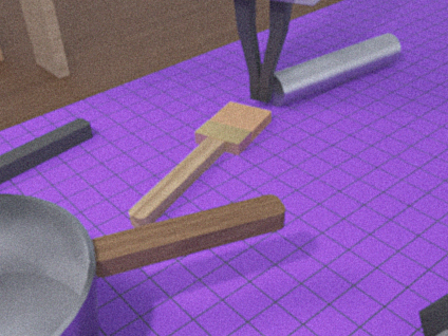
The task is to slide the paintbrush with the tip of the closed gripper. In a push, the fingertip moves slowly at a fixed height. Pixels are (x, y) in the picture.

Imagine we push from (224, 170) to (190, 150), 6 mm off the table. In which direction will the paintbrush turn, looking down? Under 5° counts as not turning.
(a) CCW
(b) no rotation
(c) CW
c
